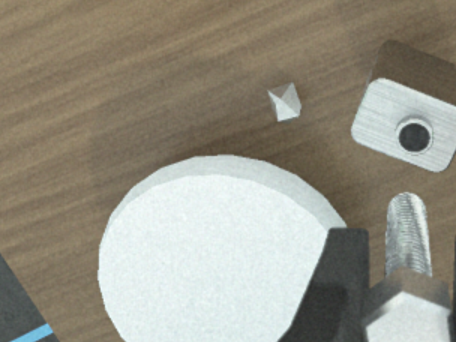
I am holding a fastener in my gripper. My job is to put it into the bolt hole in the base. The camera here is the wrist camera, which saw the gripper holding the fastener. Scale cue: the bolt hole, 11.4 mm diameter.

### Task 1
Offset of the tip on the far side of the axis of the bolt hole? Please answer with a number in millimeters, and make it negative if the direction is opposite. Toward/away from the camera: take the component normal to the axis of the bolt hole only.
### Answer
-4.9

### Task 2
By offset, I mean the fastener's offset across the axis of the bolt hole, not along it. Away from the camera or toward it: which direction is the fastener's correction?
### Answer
Away from the camera.

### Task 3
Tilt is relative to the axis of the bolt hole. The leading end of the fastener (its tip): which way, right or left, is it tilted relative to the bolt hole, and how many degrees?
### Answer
Left, 2.2°

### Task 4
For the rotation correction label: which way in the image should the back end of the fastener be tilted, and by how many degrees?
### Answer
Left, 2.2°

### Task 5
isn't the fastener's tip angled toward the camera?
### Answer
no

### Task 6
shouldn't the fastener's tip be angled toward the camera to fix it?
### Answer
yes

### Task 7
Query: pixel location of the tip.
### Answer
x=406, y=209

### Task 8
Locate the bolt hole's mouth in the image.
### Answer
x=414, y=137

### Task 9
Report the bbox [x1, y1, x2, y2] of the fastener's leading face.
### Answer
[388, 192, 425, 226]

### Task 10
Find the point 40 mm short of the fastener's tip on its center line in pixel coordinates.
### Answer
x=408, y=306

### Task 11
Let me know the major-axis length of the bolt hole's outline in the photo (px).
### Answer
32 px

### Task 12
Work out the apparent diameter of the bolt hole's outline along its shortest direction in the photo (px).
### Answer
29 px

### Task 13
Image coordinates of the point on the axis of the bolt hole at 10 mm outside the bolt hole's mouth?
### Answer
x=413, y=149

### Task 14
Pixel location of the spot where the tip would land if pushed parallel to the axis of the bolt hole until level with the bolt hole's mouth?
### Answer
x=411, y=124
